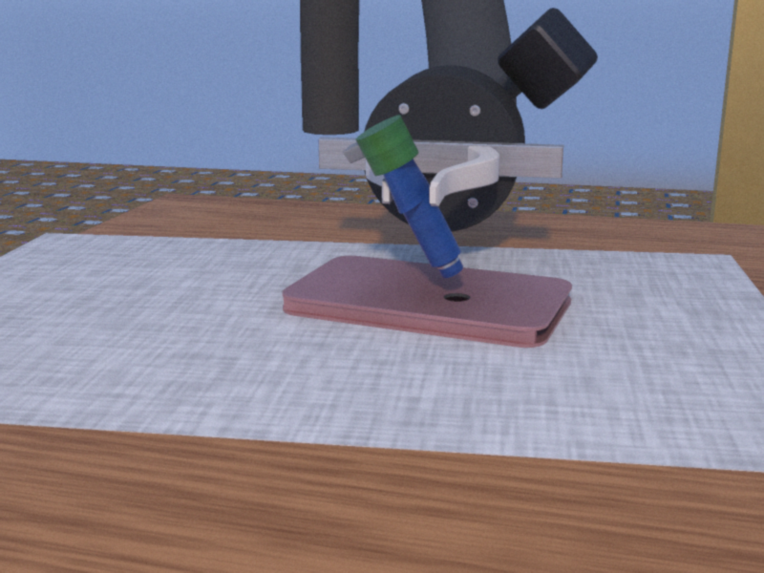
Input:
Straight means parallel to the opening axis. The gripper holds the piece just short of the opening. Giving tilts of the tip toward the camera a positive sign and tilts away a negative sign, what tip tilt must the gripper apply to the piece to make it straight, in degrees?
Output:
+3°
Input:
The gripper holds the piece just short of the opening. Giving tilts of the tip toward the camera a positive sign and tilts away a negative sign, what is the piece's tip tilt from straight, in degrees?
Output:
-3°
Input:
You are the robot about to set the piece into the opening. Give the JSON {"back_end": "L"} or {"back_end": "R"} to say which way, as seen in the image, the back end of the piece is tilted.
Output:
{"back_end": "L"}
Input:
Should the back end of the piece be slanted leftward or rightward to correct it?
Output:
It should be slanted rightward.
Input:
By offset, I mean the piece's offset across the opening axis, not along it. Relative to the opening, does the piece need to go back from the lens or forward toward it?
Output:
Back from the lens, 2.3 mm.
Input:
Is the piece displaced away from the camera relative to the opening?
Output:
No
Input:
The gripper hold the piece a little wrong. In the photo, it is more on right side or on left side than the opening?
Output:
Left side
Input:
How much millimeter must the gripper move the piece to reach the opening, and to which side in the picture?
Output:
1.8 mm to the right
